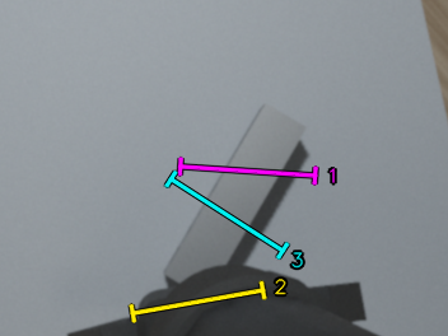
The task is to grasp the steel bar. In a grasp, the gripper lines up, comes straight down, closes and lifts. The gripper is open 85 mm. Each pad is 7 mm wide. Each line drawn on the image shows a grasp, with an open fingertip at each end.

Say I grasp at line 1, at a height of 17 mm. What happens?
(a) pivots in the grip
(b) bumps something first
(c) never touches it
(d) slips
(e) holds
a
